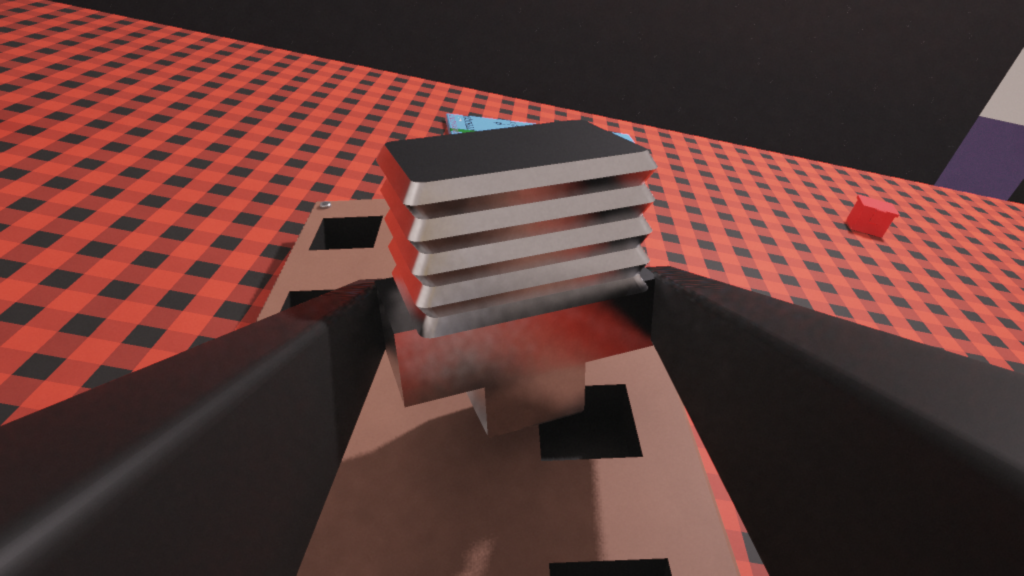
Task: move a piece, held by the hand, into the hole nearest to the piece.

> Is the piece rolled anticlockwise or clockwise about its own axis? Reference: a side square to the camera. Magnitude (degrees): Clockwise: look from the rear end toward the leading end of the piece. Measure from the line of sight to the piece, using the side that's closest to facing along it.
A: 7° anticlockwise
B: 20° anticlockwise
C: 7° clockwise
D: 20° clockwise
B
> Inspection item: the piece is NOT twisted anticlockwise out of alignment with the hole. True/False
False
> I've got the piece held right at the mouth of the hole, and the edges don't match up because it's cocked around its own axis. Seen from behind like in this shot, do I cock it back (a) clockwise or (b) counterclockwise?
a
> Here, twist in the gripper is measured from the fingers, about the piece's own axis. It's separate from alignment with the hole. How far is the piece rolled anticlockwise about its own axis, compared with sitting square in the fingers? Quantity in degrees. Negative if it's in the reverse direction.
19
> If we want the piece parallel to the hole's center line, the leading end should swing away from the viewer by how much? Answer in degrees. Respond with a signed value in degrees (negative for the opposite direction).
8
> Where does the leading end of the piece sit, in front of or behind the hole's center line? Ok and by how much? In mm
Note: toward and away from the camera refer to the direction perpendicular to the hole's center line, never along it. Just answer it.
behind, 0.1 mm
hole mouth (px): (586, 420)
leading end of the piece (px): (518, 396)
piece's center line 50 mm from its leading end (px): (511, 190)
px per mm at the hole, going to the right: 4.2
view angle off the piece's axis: 52°
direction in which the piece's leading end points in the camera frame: [0.03, 0.88, 0.47]
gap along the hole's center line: 7.4 mm
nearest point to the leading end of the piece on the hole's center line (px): (587, 398)
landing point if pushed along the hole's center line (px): (519, 418)
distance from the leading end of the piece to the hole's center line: 15.8 mm
